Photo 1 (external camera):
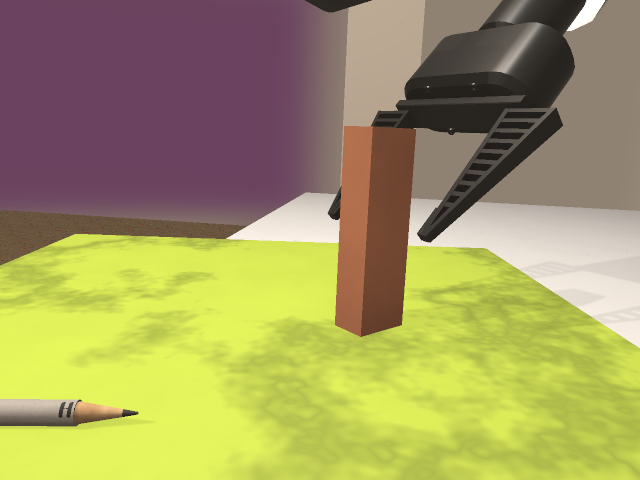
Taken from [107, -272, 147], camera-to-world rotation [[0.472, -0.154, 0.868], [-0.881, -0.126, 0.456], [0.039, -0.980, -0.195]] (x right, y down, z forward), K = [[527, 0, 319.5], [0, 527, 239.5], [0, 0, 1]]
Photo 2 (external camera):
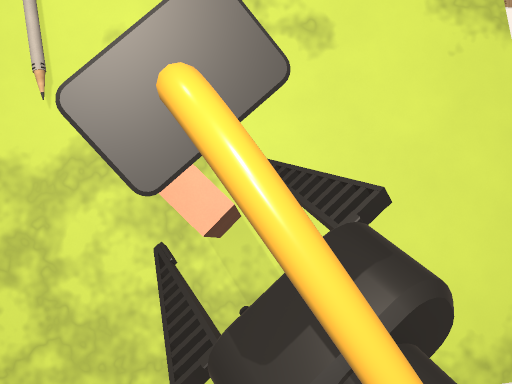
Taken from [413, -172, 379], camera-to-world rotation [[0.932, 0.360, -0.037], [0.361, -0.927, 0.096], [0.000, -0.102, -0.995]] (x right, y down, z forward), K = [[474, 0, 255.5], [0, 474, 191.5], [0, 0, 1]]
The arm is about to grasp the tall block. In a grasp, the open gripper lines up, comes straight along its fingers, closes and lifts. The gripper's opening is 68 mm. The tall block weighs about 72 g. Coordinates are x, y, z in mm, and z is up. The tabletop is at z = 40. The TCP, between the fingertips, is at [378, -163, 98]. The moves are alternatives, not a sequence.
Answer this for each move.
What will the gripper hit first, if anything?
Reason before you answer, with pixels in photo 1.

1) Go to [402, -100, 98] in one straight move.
Path of the gripper's tip: [373, 226] to [298, 210]
Height above the table: 58 mm to 58 mm
After 24 mm, a finger hits the tall block at [382, 226].
Answer: The tall block

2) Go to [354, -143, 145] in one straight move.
Path of the gripper's tip: [373, 226] to [326, 138]
Height above the table: 58 mm to 105 mm
Nothing is in the way.
Answer: Nothing

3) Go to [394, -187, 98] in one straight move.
Path of the gripper's tip: [373, 226] to [424, 227]
Height above the table: 58 mm to 58 mm
Nothing is in the way.
Answer: Nothing

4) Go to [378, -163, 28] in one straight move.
Path of the gripper's tip: [373, 226] to [366, 343]
Height above the table: 58 mm to -12 mm
After 56 mm, a finger hits the table at [419, 347].
Answer: The table

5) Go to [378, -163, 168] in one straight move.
Path of the gripper's tip: [373, 226] to [381, 95]
Height above the table: 58 mm to 128 mm
Nothing is in the way.
Answer: Nothing
